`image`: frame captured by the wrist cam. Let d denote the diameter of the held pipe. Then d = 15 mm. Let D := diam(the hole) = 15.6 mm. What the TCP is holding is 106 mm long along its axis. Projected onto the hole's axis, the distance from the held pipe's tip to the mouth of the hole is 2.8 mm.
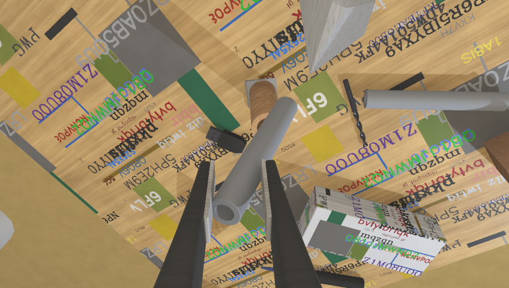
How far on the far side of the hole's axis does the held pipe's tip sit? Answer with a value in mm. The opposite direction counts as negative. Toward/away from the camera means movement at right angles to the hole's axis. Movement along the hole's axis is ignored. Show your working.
Leading end at (286, 106), hole at (268, 128)
Gap along the axis ≈ 2.8 mm
Pushed straight in, it lands at (286, 105)
Its miss has a component of 18.5 px closer to the camera
Scale that way ≈ 1.32 px/mm
Offset = 18.5 / 1.32 = 14.0 mm
Answer: -14.0
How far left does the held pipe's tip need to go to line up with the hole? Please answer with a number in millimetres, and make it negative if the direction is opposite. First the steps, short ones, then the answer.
Leading end at (286, 106), hole at (268, 128)
Gap along the axis ≈ 2.8 mm
Pushed straight in, it lands at (286, 105)
Its miss has a component of 22.3 px right
Scale that way ≈ 1.47 px/mm
Offset = 22.3 / 1.47 = 15.2 mm
Answer: +15.2
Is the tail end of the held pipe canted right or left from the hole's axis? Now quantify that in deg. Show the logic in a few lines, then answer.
Leading end at (286, 106)
50 mm back along its center line: (263, 145)
If it were straight, that would be at (297, 144)
The difference has a component of 32.8 px left
At about 1.83 px/mm, that's 32.8 / 1.83 = 17.9 mm
Its tail end leans asin(17.9 / 50) = 21° that way, so its leading end points right
Answer: Left, 21°
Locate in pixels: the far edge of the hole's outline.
(270, 137)
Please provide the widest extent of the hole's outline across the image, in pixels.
23 px
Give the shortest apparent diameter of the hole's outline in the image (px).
20 px
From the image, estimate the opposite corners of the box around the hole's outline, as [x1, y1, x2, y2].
[256, 117, 279, 137]
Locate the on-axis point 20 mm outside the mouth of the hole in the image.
(270, 142)
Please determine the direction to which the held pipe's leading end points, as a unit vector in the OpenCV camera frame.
[0.32, -0.51, 0.80]
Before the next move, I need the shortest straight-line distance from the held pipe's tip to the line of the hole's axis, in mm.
20.6 mm
